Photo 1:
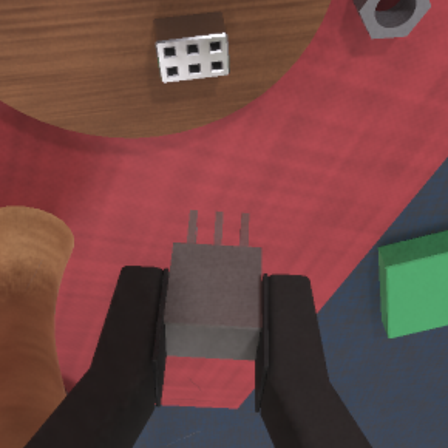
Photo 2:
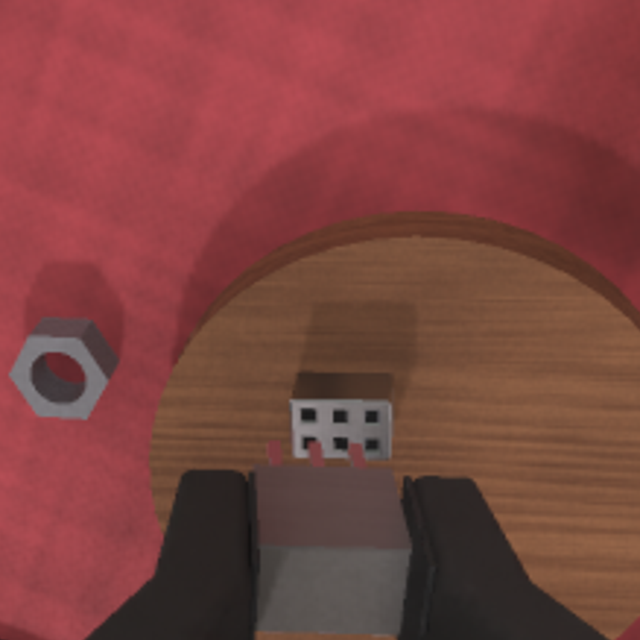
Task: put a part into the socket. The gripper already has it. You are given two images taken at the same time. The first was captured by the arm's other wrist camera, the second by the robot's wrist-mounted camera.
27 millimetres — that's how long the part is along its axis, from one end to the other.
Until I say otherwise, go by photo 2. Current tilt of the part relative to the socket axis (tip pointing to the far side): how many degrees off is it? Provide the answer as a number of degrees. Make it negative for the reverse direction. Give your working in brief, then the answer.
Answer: Tip at (313,464)
20 mm back along its center line: (325,554)
If it were straight, that would be at (294,556)
The difference has a component of 6.4 px to the near side
At about 7.34 px/mm, that's 6.4 / 7.34 = 0.9 mm
Its rear end leans asin(0.9 / 20) = 3° that way, so its tip points to the far side
So: 3
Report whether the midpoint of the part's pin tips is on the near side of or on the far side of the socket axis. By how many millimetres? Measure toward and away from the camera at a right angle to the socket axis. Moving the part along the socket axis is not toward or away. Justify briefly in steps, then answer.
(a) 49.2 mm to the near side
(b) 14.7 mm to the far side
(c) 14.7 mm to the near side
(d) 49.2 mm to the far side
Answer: Photo 2: tip at (313,464), socket at (340,431)
Photo 1: tip at (219,222), socket at (193,59)
Let g be the gap along the axis, d the offset away from photo 2's camera, and s the offset to the right in photo 2
s ≈ -2.9 mm
In photo 2 it looks 4.7 mm out along the axis: 0.49 g + 0.87 d + 0.01 s = 4.7
In photo 1 it looks 32.1 mm out along the axis: 0.55 g - 0.81 d - 0.19 s = 32.1
Solving: g = 35.7 mm, d = -14.7 mm
So: c
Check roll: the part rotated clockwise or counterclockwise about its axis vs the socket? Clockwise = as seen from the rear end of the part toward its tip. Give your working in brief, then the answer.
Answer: Across its tip, its midline runs from (266,462) to (358,465)
Matched to the socket, that would run from (266,466) to (359,461)
So it's rolled about 6° clockwise
So: clockwise
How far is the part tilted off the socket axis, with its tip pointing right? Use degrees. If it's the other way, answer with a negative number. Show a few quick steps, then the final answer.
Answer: Tip at (313,464)
20 mm back along its center line: (325,554)
If it were straight, that would be at (294,556)
The difference has a component of 29.9 px right
At about 9.02 px/mm, that's 29.9 / 9.02 = 3.3 mm
Its rear end leans asin(3.3 / 20) = 9° that way, so its tip points left
So: -9
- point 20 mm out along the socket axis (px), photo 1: (203,115)
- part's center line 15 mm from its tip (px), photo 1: (215,284)
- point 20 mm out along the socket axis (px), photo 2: (328,498)
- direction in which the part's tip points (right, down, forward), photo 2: [0.00, -0.46, 0.89]
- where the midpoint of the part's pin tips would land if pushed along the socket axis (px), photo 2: (336,345)
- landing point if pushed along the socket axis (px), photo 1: (200,113)
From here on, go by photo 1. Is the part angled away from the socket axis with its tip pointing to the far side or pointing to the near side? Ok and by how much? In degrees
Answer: 0°
